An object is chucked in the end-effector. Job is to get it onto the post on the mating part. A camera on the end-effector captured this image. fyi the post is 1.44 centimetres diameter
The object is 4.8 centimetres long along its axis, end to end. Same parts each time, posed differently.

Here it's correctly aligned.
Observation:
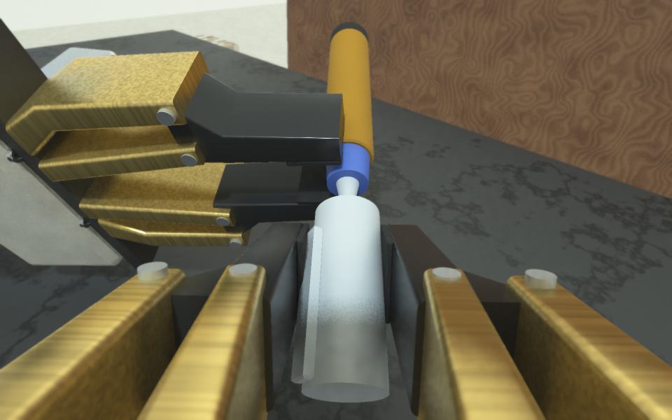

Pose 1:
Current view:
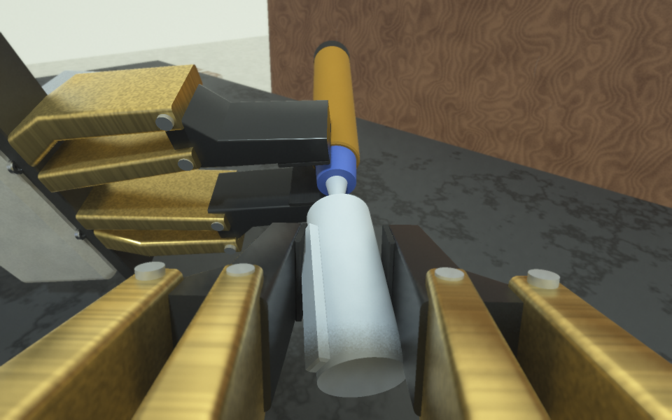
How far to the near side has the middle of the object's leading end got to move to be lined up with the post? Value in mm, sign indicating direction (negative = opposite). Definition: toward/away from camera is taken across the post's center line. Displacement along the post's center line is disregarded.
-2.1
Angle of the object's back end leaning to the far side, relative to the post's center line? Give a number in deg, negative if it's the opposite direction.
-5

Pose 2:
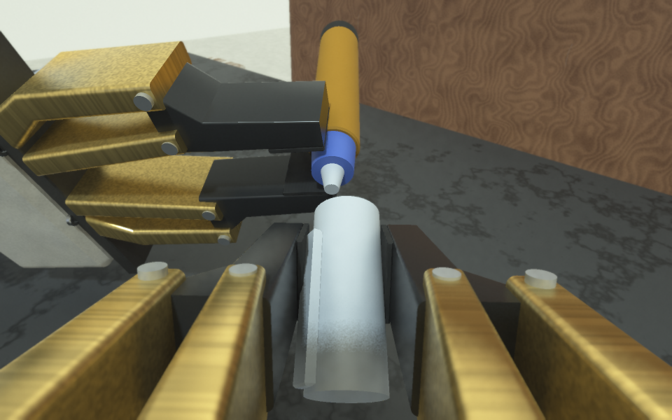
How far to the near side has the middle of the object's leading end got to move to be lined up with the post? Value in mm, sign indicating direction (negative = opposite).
4.1
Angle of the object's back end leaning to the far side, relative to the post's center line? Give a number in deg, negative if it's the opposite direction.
6
